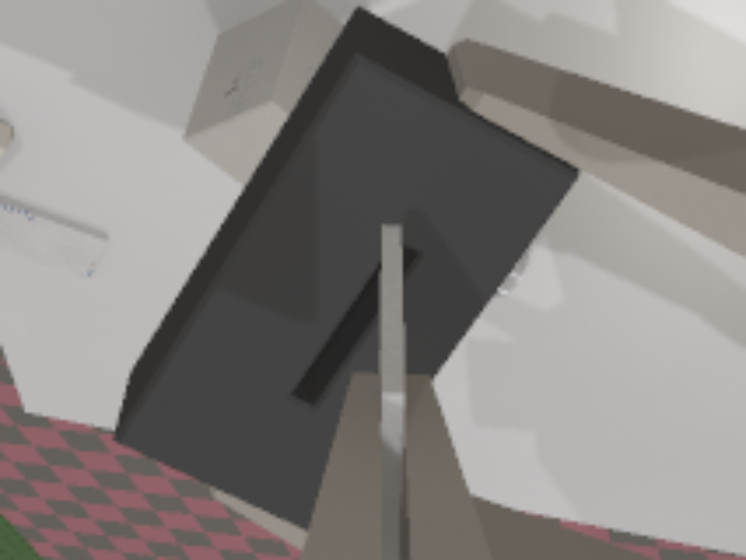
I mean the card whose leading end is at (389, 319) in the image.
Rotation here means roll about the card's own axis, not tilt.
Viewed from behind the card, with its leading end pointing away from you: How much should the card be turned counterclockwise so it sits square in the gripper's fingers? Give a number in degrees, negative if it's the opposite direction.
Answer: 0.0
